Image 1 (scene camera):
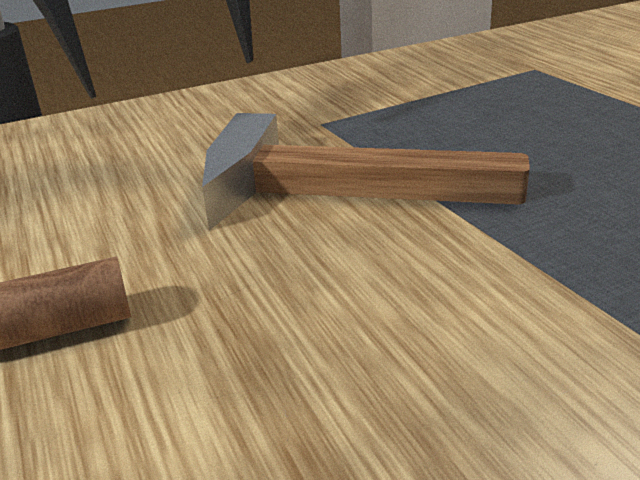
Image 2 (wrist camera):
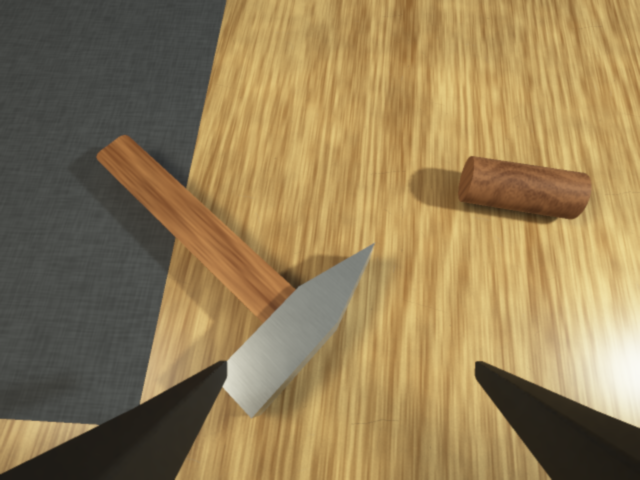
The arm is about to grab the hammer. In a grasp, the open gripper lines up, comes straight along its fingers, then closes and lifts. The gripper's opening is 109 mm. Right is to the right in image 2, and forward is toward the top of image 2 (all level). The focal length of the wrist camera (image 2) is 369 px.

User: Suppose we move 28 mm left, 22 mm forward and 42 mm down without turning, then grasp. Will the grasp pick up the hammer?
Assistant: No

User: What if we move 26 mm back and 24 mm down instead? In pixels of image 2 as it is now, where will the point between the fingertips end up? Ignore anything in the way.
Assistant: (348, 428)

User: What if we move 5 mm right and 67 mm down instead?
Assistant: (352, 374)
